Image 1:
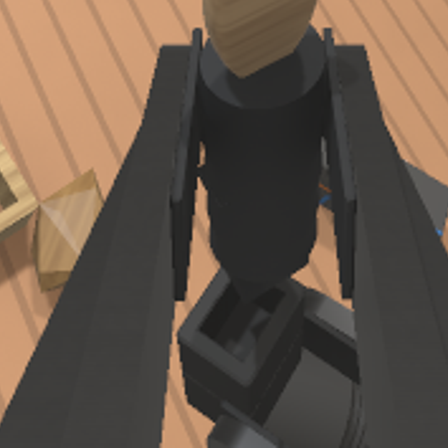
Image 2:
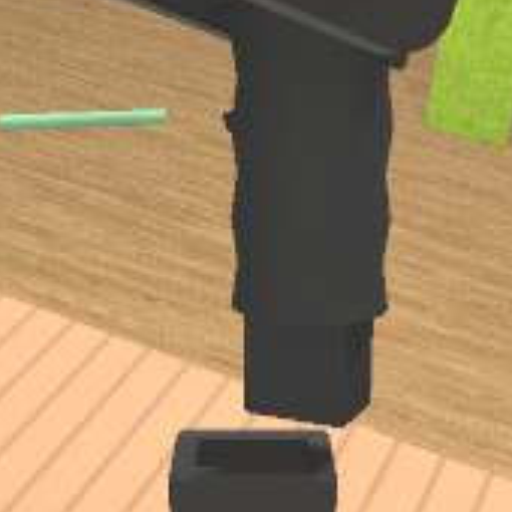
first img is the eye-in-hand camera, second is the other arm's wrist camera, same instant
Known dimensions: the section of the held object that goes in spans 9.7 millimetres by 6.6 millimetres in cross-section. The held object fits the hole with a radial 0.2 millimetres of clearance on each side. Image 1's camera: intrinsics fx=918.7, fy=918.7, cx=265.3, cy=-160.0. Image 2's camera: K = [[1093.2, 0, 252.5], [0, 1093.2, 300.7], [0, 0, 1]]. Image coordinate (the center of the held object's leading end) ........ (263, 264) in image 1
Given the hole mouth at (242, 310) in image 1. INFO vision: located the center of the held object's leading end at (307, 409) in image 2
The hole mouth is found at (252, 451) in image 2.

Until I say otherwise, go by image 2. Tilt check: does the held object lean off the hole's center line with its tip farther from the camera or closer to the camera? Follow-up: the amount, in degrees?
0°

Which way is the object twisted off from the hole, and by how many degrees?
Clockwise, 26°

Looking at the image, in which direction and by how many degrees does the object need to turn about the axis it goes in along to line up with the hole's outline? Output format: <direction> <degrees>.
counterclockwise 26

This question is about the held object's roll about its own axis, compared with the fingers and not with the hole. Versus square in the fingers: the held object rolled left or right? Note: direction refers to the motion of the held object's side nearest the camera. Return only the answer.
Right
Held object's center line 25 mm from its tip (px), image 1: (263, 163)
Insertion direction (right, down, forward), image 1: [0.00, 0.76, 0.65]
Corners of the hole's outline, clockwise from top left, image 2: (199, 436), (306, 436), (309, 466), (196, 466)
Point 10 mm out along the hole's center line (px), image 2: (252, 346)
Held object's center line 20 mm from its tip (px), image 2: (310, 190)
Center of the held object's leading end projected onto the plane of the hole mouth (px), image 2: (307, 451)
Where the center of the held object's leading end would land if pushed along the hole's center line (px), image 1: (263, 278)
